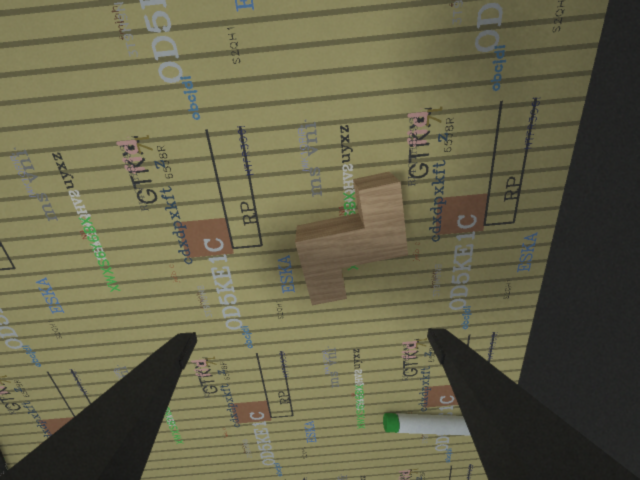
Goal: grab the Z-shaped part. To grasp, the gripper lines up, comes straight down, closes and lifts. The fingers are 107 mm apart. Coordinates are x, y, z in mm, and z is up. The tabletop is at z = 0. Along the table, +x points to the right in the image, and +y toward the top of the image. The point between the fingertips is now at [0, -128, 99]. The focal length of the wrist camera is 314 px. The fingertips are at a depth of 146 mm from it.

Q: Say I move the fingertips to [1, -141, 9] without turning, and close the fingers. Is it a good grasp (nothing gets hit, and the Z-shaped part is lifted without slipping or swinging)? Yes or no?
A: Yes

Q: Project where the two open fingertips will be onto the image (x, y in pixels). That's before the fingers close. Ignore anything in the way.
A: [241, 266] and [386, 264]

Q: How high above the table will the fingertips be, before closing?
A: 9 mm

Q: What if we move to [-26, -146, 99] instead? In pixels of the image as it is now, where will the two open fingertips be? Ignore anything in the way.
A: [149, 367] and [370, 362]

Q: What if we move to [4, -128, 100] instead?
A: [205, 337] and [437, 333]

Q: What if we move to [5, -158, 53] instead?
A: [236, 322] and [404, 319]

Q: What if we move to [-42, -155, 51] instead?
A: [162, 319] and [331, 316]

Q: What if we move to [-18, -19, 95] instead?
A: [92, 67] and [416, 68]

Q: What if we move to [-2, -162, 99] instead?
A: [203, 389] and [414, 384]

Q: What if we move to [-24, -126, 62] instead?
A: [176, 289] and [364, 286]

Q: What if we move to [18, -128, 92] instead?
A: [239, 326] and [459, 322]
